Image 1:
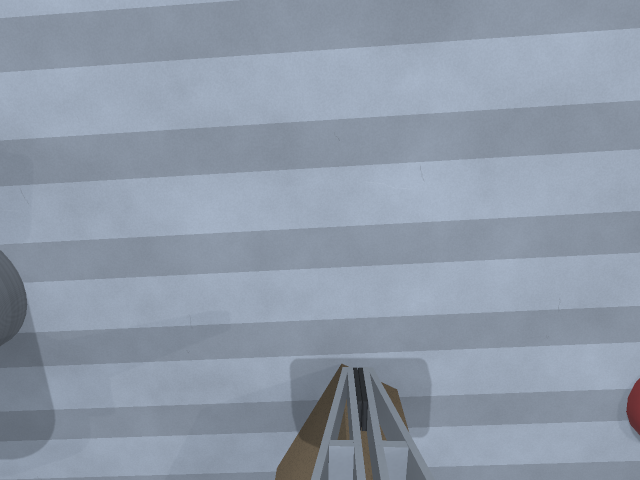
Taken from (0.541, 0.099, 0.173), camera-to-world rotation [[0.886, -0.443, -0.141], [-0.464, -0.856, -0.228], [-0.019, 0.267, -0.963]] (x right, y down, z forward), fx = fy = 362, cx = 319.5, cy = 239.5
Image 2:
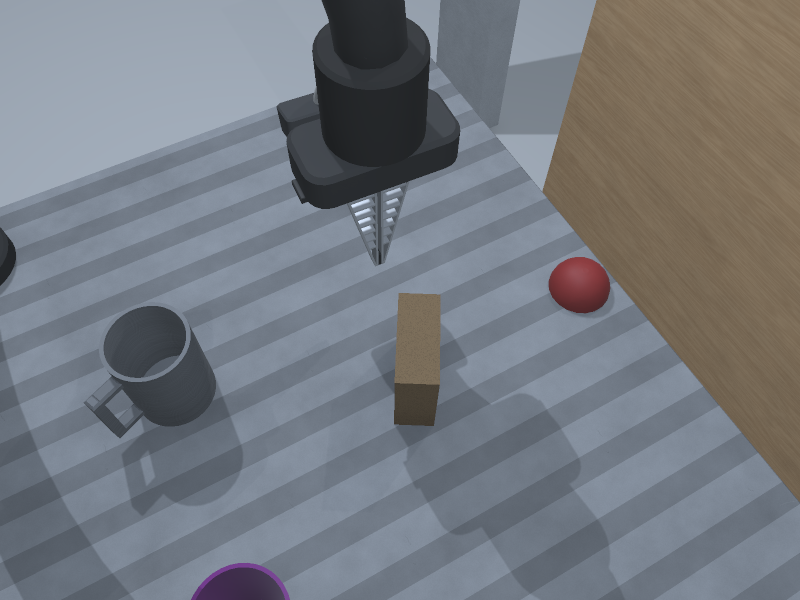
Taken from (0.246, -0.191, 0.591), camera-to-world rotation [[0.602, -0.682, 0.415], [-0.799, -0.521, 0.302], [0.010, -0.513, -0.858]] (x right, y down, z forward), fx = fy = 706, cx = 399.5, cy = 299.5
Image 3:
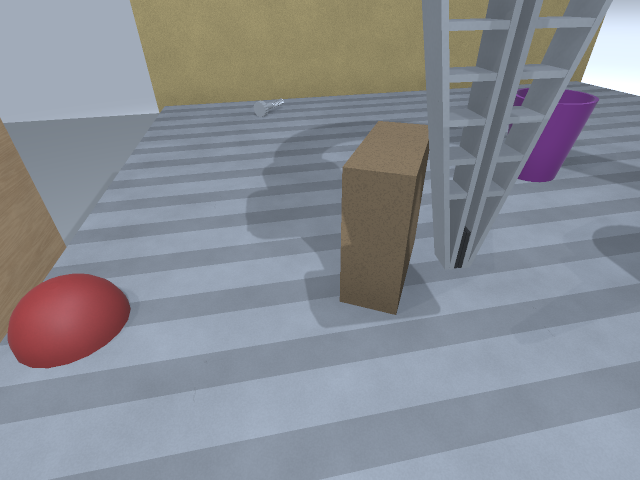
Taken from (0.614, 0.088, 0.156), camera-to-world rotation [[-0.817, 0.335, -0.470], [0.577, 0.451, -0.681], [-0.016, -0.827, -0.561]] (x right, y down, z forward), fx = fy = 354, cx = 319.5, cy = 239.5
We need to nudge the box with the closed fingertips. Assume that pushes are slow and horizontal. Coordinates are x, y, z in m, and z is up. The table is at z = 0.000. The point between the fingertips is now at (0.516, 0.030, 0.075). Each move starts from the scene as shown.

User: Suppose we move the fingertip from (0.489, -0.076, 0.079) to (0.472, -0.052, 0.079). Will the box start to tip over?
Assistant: Yes

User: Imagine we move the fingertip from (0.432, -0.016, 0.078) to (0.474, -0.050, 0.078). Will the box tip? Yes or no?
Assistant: Yes

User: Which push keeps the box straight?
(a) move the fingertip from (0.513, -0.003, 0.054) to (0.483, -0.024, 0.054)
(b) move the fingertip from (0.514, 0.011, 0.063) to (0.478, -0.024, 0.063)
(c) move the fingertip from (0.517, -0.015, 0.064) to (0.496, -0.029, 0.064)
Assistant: (c)
